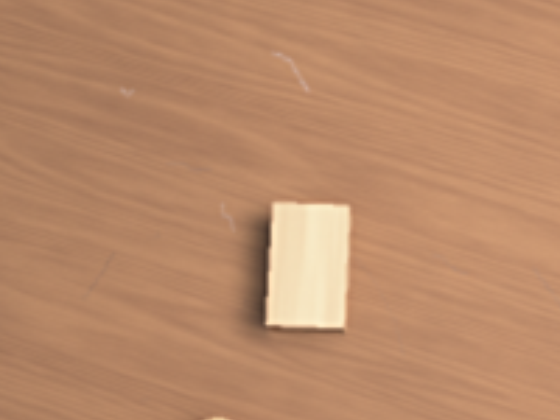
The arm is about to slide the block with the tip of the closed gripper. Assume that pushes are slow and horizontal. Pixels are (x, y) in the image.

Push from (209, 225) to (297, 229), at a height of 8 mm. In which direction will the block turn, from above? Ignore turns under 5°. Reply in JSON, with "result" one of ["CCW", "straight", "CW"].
{"result": "CW"}
